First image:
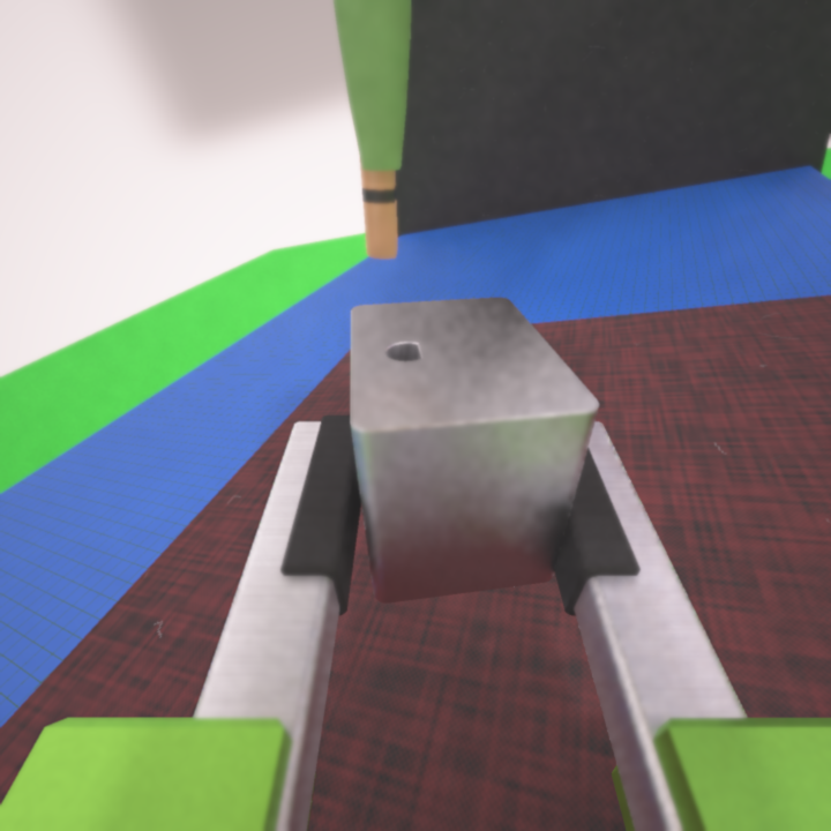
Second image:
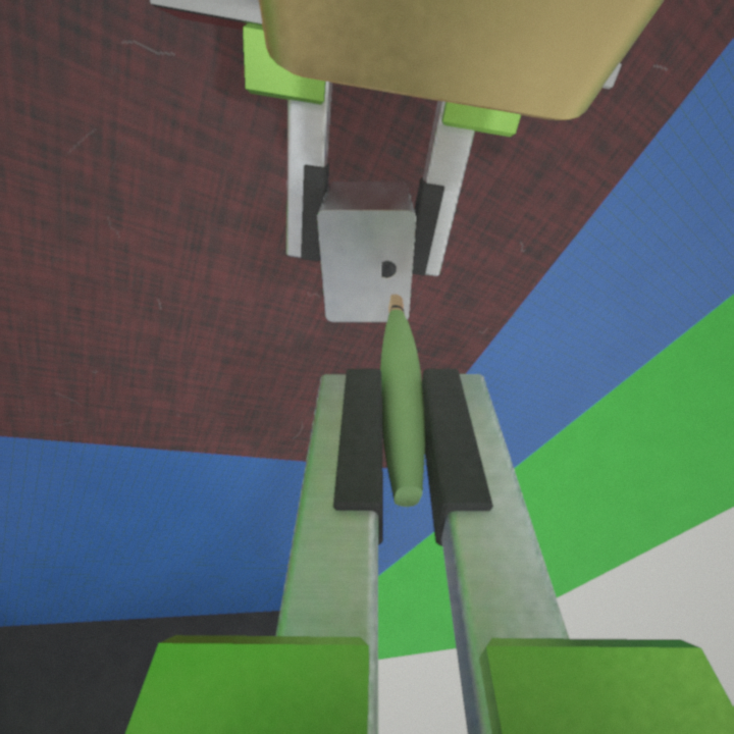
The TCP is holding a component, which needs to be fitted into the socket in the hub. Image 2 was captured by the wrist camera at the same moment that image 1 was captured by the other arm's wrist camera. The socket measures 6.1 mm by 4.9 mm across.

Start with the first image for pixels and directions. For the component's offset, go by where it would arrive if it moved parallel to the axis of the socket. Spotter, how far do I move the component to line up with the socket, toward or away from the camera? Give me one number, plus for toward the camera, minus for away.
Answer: +4 mm
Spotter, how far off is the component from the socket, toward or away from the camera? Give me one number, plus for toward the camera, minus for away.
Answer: -4 mm
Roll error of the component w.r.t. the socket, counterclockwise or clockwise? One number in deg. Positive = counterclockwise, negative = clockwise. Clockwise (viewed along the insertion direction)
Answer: -8
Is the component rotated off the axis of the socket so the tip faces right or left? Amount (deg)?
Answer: 0°
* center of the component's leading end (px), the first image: (386, 254)
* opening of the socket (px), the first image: (406, 351)
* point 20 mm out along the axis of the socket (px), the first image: (401, 201)
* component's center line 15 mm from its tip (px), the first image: (379, 122)
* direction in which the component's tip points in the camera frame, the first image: [0.00, 0.82, 0.57]
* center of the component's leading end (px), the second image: (394, 301)
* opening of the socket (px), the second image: (387, 269)
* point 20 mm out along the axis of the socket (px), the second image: (389, 300)
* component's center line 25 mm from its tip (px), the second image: (397, 350)
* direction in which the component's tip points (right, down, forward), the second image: [0.01, -0.64, 0.77]
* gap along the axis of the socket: 13 mm
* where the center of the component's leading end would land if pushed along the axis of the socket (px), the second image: (392, 281)
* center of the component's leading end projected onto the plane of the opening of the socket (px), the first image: (391, 339)
